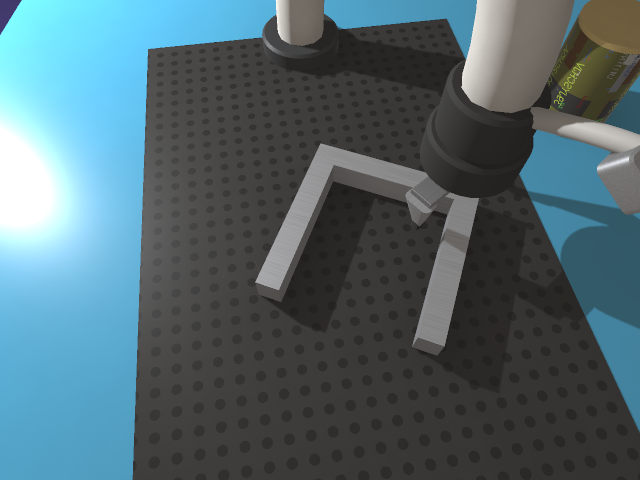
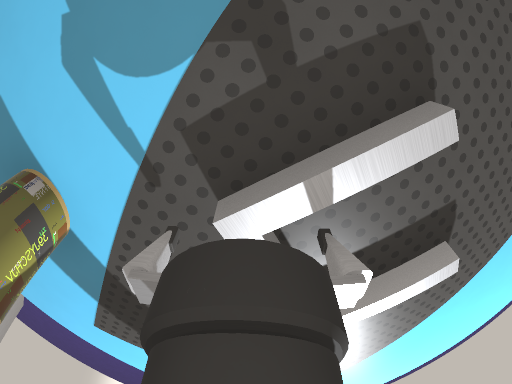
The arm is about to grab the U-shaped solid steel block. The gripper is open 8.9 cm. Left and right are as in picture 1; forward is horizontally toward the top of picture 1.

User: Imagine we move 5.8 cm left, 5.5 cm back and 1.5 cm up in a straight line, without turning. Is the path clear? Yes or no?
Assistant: No
